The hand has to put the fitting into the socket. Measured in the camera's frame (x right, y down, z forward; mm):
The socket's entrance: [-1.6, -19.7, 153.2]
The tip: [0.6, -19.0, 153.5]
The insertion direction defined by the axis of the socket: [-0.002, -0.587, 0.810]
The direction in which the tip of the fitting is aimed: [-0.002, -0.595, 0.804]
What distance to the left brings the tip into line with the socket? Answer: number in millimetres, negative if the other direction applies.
2.2

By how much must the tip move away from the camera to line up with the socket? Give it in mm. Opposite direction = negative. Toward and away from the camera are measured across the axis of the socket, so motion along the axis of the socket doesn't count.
-0.8

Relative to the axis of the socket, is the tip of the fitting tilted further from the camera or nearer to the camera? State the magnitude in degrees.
1° nearer
